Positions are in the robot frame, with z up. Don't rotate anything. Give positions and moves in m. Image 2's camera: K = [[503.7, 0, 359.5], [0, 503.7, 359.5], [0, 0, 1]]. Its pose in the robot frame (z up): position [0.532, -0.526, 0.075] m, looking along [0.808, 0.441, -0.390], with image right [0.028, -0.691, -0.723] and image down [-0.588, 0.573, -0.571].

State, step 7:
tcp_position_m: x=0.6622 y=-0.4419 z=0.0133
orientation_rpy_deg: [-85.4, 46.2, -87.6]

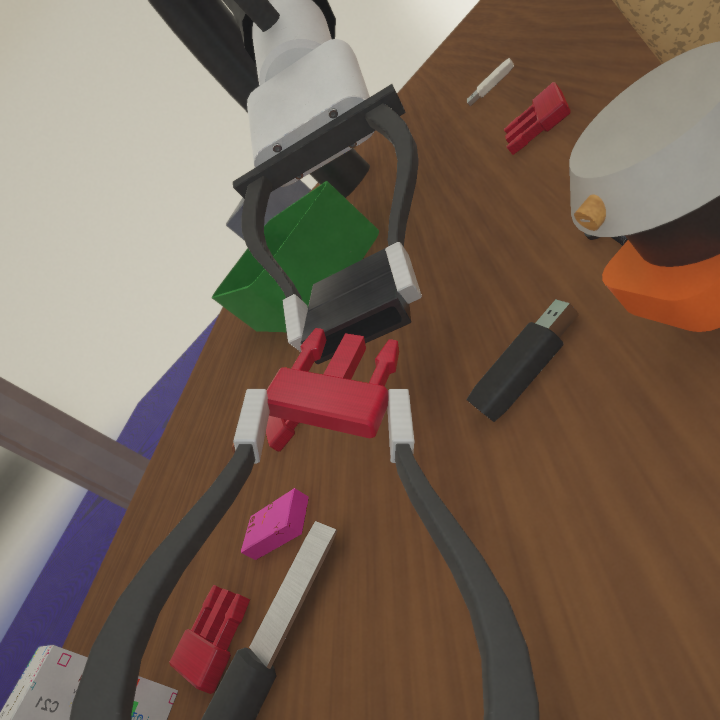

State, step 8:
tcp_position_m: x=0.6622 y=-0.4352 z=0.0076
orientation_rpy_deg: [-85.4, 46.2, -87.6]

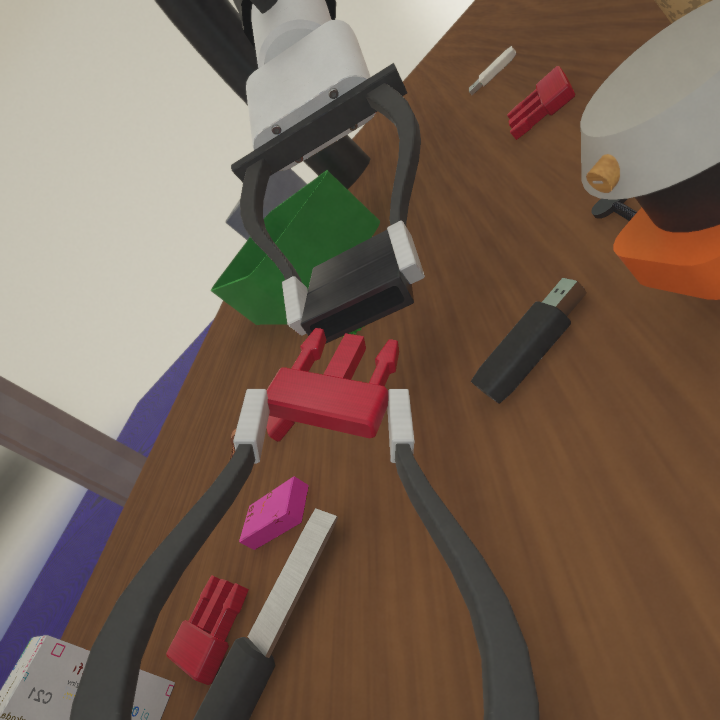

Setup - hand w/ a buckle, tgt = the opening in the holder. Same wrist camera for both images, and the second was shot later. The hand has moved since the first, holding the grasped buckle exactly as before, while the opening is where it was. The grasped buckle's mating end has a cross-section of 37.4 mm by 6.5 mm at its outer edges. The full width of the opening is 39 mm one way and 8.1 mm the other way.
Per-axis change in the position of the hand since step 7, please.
x=0.0000 y=0.0067 z=-0.0057
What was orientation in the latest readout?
[-85.4, 46.2, -87.6]
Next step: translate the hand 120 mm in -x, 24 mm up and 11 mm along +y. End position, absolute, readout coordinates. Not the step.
x=0.5422 y=-0.4242 z=0.0316
